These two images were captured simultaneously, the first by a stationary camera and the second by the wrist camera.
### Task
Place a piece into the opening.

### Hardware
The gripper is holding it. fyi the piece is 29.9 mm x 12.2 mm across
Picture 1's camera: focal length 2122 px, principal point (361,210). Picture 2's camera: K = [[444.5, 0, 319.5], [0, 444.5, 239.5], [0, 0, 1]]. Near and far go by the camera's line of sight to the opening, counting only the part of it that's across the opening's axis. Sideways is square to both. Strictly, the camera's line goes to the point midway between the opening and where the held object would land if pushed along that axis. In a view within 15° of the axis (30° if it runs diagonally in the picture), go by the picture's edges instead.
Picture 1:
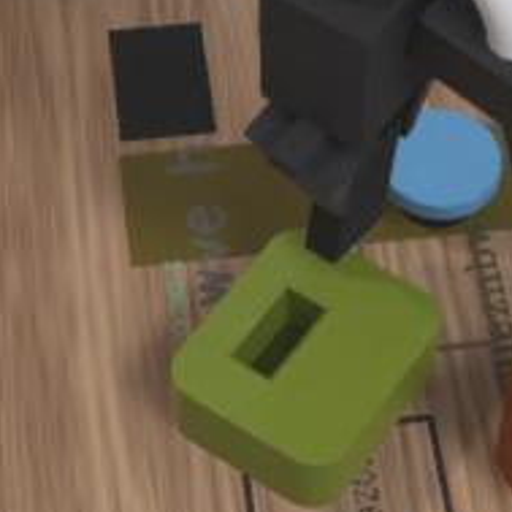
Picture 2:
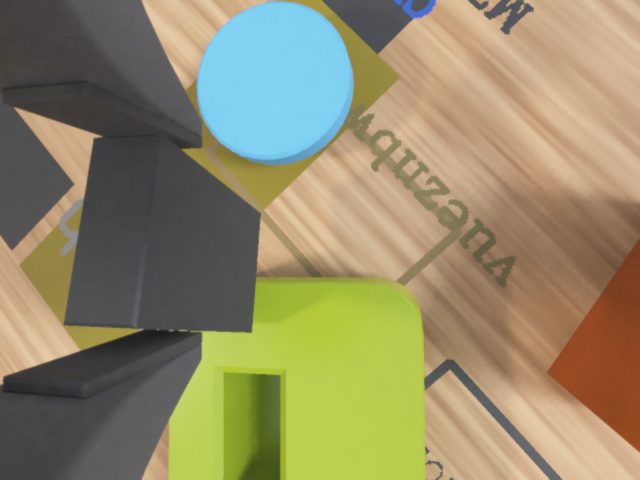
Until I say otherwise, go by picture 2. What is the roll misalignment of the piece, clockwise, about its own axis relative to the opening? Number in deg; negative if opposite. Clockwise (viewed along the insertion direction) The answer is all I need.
1
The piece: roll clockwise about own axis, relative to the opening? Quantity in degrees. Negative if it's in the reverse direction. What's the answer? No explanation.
1
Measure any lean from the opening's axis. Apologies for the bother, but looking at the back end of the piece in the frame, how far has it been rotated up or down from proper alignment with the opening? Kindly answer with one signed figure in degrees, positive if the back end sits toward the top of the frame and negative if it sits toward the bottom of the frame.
+9°
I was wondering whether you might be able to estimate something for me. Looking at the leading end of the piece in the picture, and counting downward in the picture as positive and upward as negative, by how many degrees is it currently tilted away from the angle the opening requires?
+9°
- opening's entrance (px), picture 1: (278,328)
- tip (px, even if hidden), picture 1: (343,232)
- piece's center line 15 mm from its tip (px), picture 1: (349,201)
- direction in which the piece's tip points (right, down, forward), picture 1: [-0.13, 0.70, 0.70]
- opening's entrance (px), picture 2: (248,442)
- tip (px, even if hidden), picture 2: (234,271)
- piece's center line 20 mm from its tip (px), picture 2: (197,257)
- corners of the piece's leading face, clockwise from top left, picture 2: (219,216), (259,215), (251,330), (208,328)
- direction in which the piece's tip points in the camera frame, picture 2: [0.21, 0.21, 0.95]
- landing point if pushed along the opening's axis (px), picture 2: (238,271)
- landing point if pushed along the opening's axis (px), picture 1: (343,237)
